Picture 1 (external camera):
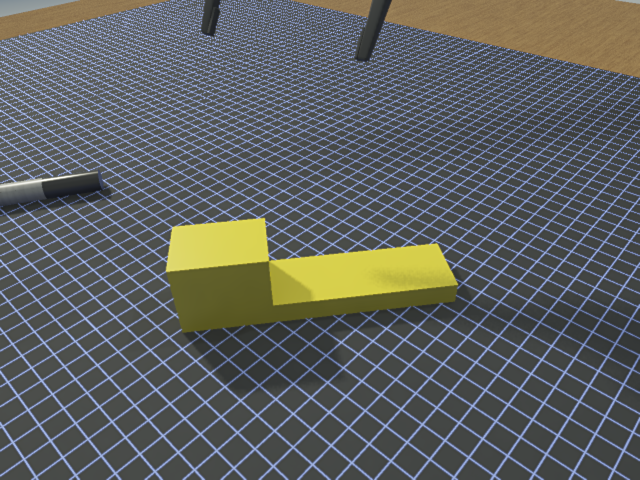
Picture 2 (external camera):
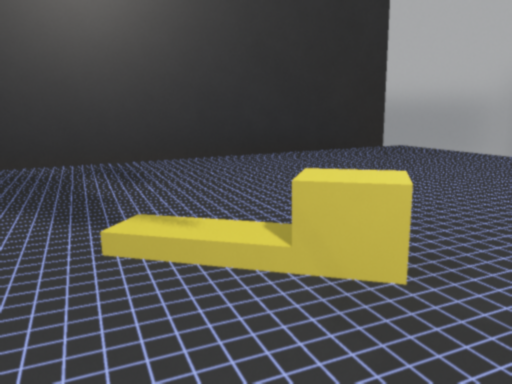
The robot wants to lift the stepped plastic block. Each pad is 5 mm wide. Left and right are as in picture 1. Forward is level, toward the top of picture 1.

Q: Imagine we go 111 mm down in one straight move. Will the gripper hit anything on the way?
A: No
